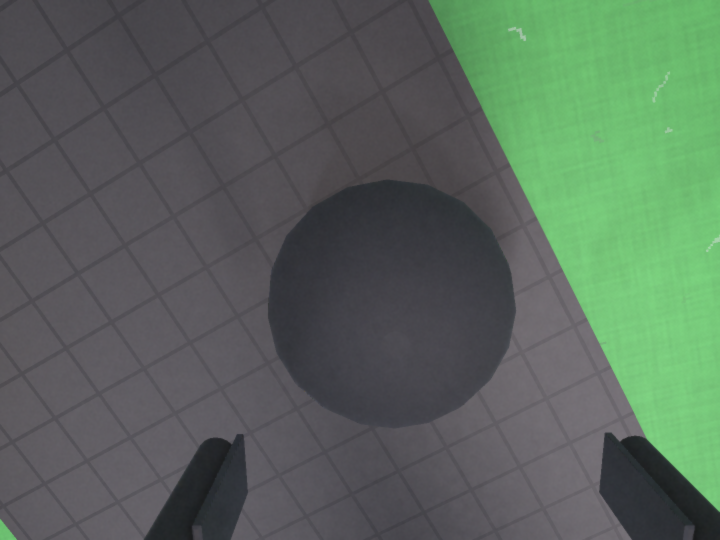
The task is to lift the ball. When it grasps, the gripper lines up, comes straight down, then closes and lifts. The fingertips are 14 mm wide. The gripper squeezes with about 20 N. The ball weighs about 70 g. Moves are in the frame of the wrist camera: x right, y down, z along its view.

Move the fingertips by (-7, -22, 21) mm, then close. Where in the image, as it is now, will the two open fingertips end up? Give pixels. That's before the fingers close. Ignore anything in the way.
(237, 344) and (531, 341)

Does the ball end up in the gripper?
Yes.

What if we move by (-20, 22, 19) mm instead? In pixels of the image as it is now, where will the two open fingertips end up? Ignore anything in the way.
(181, 524) and (481, 524)

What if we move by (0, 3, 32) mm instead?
(272, 430) and (544, 429)

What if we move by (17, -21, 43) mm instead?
(338, 334) and (590, 332)

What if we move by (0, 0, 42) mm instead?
(278, 407) and (531, 406)

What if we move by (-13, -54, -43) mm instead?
(59, 156) and (660, 145)
